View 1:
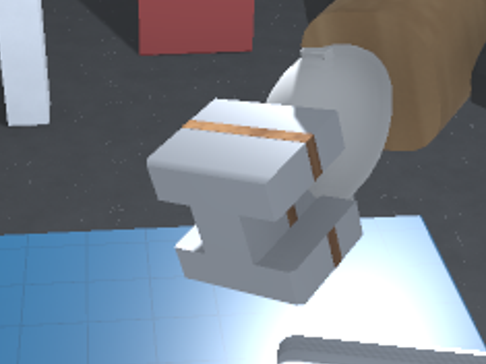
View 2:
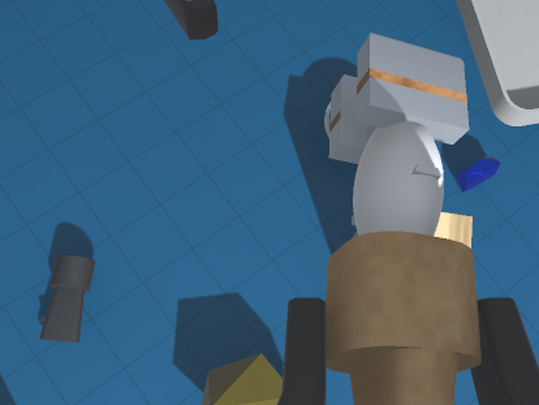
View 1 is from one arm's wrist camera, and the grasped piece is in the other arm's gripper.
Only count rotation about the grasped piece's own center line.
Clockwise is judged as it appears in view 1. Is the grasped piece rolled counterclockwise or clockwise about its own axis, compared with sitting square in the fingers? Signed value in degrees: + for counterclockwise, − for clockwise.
+20
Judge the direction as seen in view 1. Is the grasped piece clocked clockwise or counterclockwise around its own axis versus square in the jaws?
Counterclockwise
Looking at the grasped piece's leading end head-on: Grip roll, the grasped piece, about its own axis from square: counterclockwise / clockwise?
Counterclockwise
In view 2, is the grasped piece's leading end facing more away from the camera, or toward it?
Away
